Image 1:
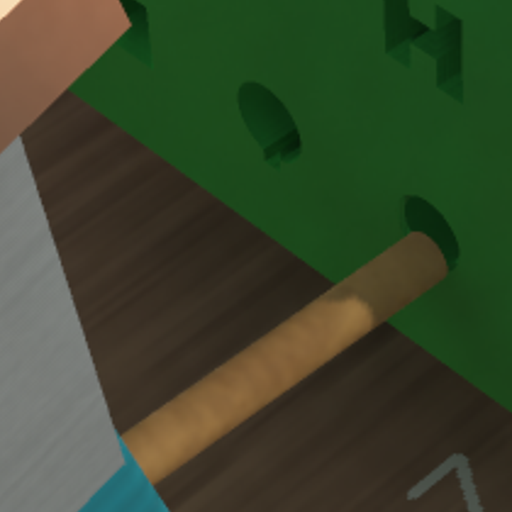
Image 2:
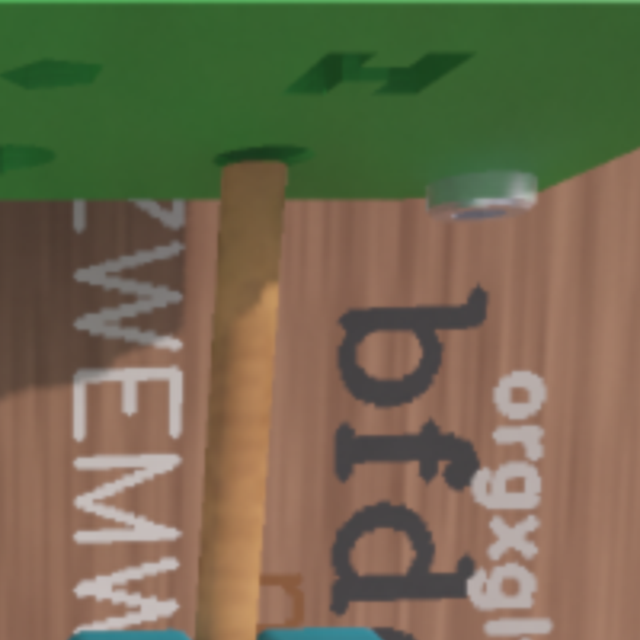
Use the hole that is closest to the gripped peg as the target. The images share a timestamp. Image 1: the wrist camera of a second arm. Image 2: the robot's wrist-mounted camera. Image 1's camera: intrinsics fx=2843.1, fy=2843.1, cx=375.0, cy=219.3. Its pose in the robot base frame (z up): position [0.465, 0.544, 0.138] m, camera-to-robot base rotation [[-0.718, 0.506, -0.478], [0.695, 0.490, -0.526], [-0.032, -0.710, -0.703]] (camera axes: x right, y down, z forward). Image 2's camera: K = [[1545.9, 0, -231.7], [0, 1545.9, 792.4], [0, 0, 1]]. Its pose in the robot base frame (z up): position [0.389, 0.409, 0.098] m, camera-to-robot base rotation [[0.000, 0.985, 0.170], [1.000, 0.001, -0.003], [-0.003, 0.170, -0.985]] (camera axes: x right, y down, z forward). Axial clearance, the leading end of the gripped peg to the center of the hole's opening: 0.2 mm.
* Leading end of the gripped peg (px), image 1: (427, 255)
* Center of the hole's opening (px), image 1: (428, 233)
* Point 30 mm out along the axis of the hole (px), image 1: (109, 462)
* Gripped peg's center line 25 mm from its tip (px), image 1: (163, 441)
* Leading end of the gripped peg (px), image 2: (254, 168)
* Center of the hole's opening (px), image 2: (263, 157)
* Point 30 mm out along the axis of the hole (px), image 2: (239, 626)
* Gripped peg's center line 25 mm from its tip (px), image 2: (230, 553)
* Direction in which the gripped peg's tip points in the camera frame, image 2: [0.01, -0.99, -0.17]
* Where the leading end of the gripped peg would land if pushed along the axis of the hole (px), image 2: (254, 165)
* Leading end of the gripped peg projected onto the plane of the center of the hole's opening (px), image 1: (429, 254)
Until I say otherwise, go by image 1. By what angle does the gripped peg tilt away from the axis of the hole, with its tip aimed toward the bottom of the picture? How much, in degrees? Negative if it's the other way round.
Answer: +1
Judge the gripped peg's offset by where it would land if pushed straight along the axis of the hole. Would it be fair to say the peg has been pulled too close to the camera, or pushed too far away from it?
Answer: pushed
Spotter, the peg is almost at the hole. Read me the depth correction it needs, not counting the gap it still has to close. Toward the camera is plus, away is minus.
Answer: +2 mm
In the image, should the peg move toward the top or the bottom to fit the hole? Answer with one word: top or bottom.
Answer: top
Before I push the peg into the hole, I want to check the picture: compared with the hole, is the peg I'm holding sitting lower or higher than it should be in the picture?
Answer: lower
